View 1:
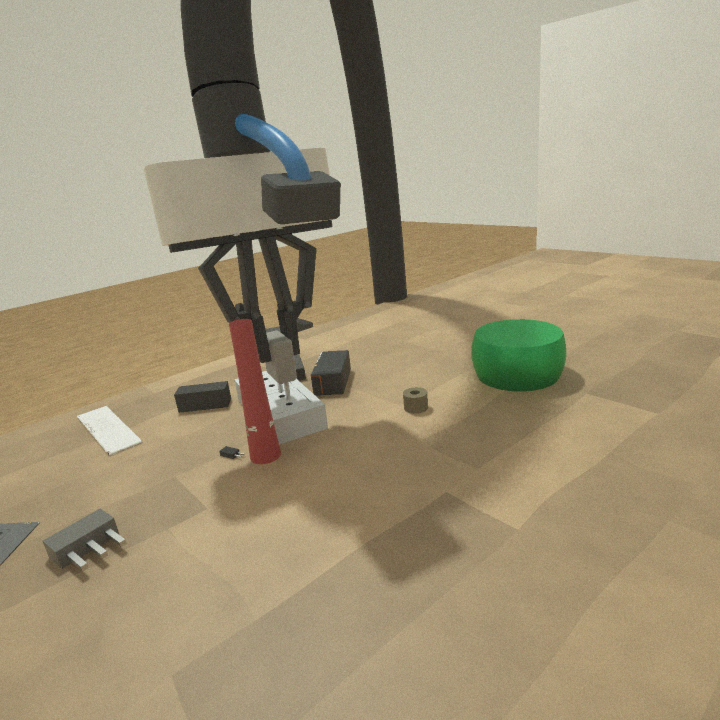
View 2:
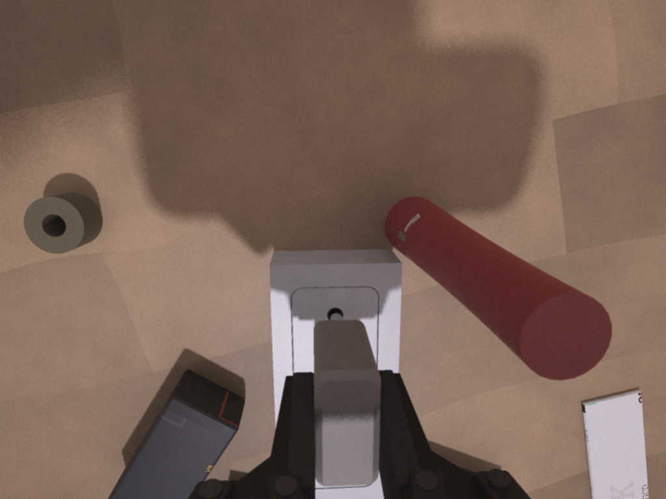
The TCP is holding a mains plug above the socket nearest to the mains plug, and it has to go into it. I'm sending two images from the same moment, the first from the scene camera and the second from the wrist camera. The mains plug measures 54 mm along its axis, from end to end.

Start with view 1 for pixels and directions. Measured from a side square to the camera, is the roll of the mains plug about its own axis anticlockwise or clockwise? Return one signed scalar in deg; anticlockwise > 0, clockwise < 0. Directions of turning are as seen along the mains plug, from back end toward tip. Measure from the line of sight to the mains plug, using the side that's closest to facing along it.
16
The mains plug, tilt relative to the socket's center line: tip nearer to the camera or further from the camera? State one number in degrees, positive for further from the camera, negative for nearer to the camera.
0
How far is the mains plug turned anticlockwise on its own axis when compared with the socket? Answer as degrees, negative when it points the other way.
0
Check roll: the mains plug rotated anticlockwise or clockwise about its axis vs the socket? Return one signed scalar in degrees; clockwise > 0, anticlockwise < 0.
0
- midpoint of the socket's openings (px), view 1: (285, 400)
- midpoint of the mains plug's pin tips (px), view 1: (284, 395)
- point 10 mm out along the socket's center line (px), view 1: (283, 389)
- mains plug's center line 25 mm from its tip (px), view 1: (280, 368)
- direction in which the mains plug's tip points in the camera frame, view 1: [0.09, 0.93, 0.36]
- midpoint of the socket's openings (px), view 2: (335, 338)
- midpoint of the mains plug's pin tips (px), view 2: (336, 342)
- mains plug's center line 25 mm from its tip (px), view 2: (340, 376)
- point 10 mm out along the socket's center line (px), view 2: (337, 350)
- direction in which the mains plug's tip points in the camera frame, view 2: [-0.04, -0.23, 0.97]
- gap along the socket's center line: 4 mm
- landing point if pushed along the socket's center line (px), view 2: (335, 337)
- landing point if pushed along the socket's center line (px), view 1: (285, 400)
